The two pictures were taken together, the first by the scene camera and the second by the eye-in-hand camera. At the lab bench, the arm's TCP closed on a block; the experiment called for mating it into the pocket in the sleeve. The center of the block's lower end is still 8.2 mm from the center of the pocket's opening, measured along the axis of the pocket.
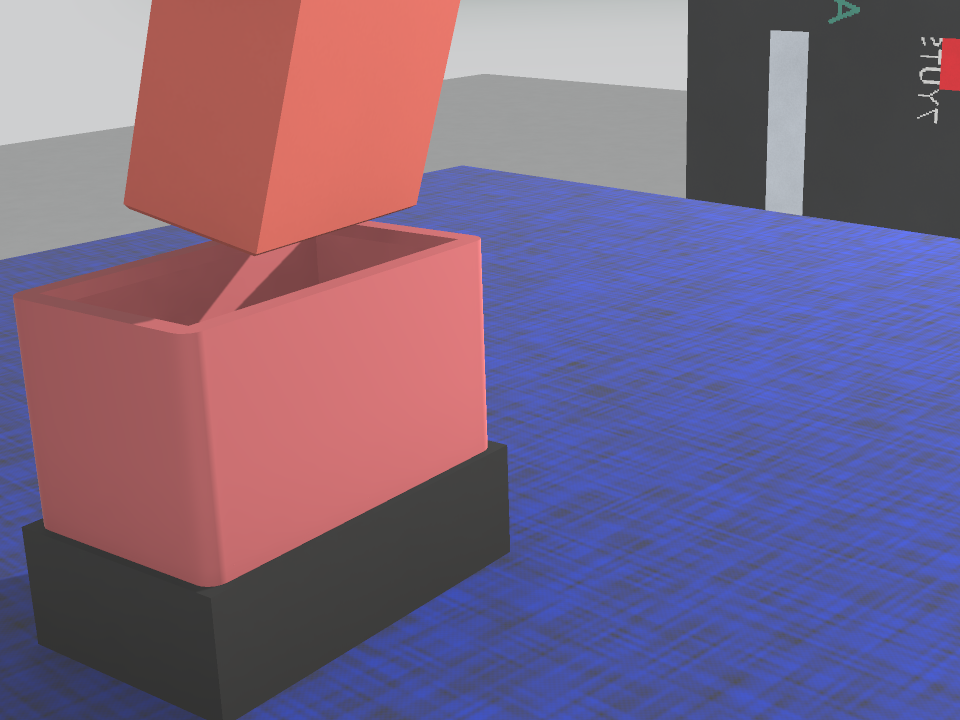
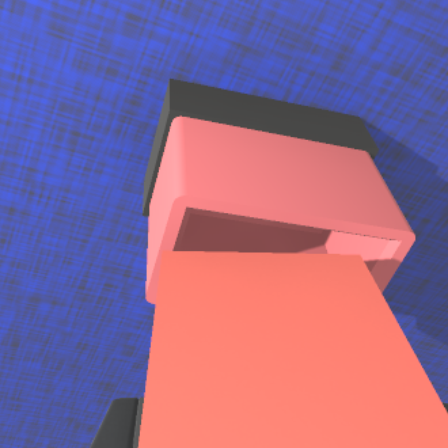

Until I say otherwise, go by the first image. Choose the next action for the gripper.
Tilt the block's tail end 14° to the left and 5° away from the viewer, pivoting on its leading end. Roll it 12° clockwise, as seen from its tail end. Shift the block 4.1 mm to the left and 5.5 mm toward the viewer. Then slide it straight in.

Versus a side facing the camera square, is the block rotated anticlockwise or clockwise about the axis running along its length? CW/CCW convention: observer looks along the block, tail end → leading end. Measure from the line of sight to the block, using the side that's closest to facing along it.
Clockwise
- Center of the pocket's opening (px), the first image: (260,264)
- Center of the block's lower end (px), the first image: (280,208)
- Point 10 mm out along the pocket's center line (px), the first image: (255,205)
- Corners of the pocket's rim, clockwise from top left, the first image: (57,292), (314,221), (442,240), (189,320)
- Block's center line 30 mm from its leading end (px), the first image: (312,32)
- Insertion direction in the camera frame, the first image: [0.03, 0.95, 0.31]
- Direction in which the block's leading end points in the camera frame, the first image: [-0.22, 0.91, 0.35]
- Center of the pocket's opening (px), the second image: (277,268)
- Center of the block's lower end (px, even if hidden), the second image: (258,291)
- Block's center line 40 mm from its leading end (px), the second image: (280,411)
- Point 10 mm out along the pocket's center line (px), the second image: (284,296)
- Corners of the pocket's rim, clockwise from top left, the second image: (191,213), (392,244), (350,315), (166,292)
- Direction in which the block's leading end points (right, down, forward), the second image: [-0.01, -0.29, 0.96]
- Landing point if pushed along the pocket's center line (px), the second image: (254,268)
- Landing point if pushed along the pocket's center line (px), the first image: (284,255)
